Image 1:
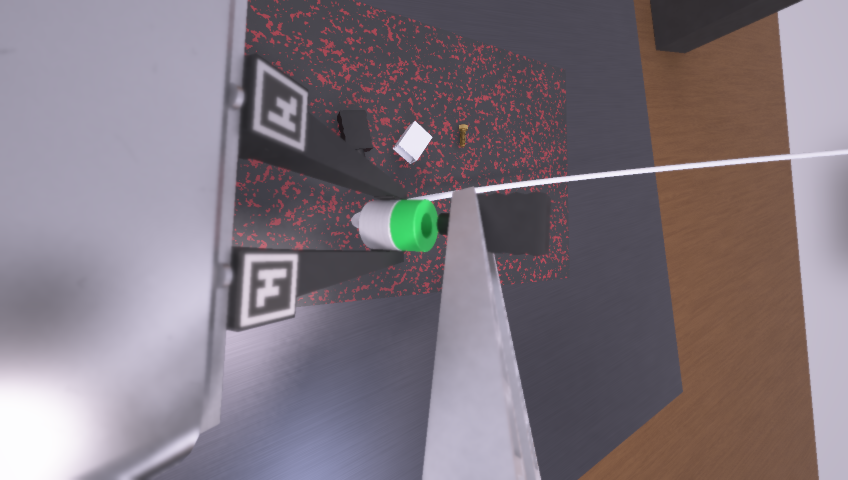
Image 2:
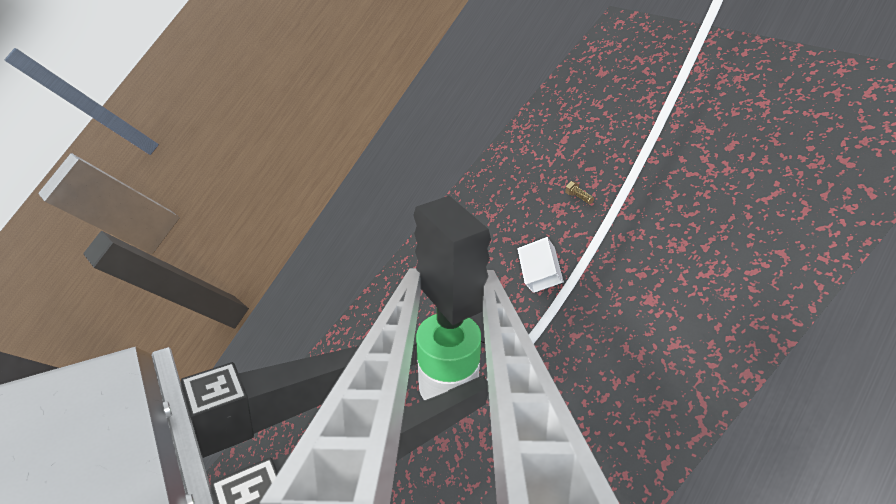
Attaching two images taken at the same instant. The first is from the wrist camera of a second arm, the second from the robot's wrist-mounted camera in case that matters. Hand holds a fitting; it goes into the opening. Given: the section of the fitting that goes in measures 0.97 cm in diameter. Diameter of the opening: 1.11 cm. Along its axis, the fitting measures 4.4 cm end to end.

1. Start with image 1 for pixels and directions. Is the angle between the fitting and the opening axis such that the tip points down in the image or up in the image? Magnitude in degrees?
0°
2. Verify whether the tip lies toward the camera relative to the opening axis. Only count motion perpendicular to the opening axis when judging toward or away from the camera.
No
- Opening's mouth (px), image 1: (427, 225)
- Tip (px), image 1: (441, 223)
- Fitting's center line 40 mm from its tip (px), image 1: (535, 224)
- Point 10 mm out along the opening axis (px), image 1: (447, 225)
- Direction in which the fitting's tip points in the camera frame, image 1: [-0.88, -0.03, 0.47]
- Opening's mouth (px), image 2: (448, 334)
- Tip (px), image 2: (450, 319)
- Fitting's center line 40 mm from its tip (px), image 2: (451, 228)
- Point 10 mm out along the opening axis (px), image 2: (449, 315)
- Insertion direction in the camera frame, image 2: [-0.01, 0.78, 0.62]
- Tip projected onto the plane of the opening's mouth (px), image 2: (450, 331)
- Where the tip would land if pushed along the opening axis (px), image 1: (428, 223)
